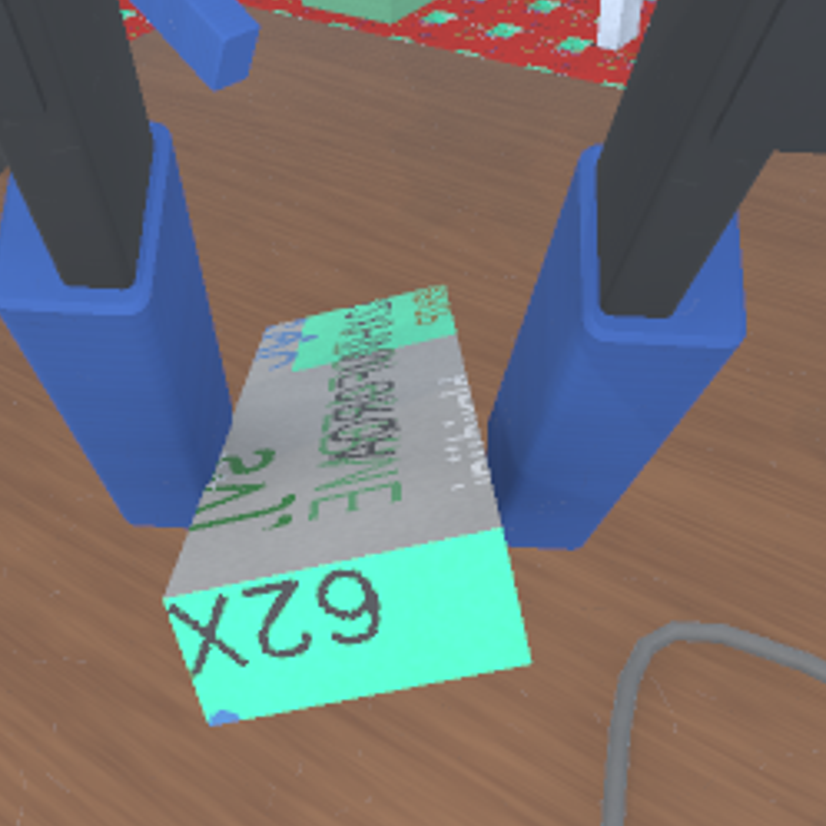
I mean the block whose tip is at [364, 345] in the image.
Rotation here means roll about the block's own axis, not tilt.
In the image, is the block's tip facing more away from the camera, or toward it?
away
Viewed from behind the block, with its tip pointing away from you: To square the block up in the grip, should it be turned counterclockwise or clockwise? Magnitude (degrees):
17 degrees clockwise
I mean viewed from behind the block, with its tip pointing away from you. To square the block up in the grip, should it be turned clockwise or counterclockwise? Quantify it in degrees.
17 degrees clockwise
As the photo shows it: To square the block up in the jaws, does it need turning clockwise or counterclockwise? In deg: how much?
17 degrees clockwise
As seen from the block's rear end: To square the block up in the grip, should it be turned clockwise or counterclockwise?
clockwise
